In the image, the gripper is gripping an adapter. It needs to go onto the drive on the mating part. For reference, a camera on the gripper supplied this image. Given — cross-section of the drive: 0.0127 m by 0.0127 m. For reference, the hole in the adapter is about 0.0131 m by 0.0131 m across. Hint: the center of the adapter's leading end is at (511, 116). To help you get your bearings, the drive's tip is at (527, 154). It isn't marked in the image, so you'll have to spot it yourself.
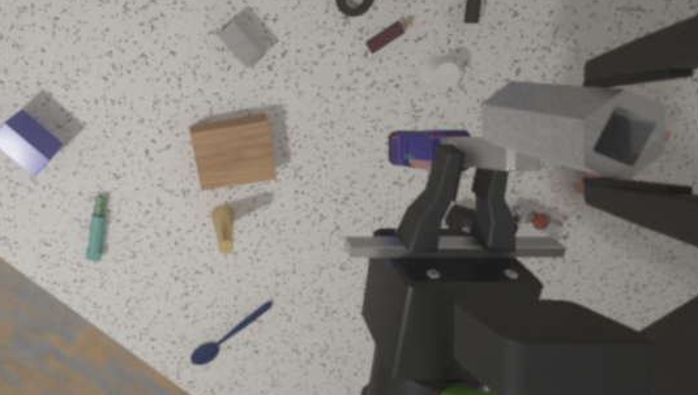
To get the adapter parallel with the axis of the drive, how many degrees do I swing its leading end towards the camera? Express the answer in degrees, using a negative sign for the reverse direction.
-2

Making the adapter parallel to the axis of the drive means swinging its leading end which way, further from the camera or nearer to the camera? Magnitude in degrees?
further, 2°

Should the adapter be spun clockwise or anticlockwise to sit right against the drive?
anticlockwise

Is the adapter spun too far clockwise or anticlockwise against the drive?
clockwise

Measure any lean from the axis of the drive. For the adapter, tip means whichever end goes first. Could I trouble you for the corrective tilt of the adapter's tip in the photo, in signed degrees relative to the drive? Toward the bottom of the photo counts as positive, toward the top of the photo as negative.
+10°

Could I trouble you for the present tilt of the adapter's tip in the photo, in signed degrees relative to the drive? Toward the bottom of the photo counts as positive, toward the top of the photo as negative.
-10°

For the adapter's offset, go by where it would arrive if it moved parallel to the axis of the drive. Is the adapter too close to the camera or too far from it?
Too close

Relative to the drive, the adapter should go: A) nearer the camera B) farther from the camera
B
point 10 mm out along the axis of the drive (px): (547, 155)
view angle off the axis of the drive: 35°
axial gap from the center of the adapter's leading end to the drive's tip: 2.7 mm
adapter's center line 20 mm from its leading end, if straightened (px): (554, 113)
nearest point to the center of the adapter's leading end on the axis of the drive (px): (532, 154)
